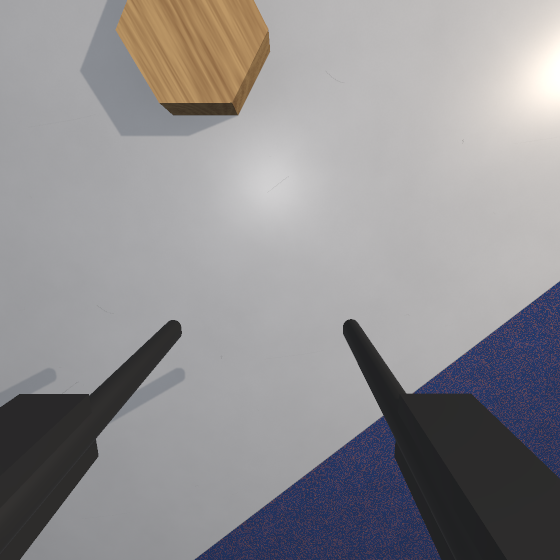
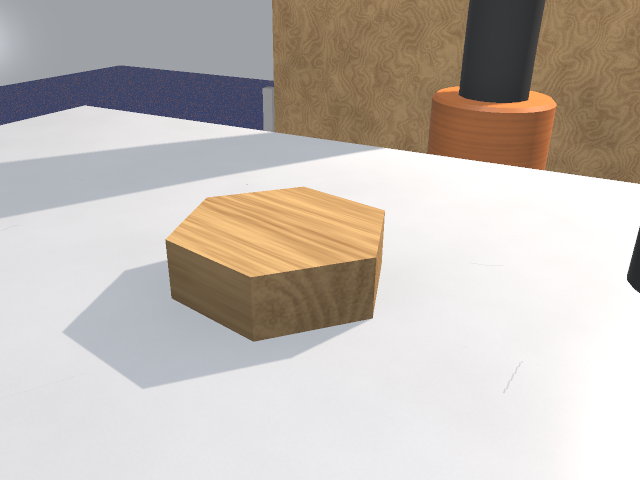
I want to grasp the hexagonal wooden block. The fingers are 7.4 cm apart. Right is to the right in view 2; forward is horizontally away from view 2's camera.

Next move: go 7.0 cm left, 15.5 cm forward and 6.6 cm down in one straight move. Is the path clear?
No.
